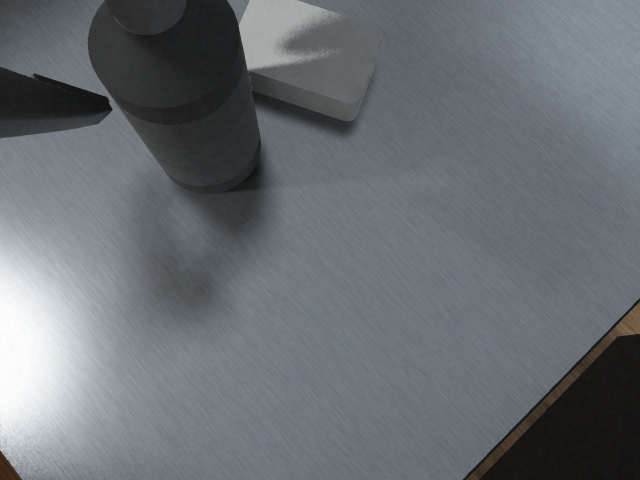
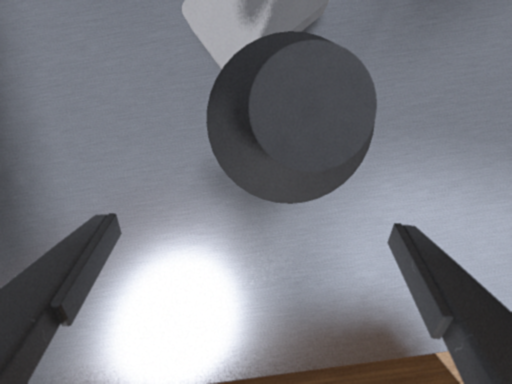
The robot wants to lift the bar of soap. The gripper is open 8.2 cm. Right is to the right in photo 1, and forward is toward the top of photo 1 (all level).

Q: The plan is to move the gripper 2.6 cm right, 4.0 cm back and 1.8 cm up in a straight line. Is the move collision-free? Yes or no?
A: Yes
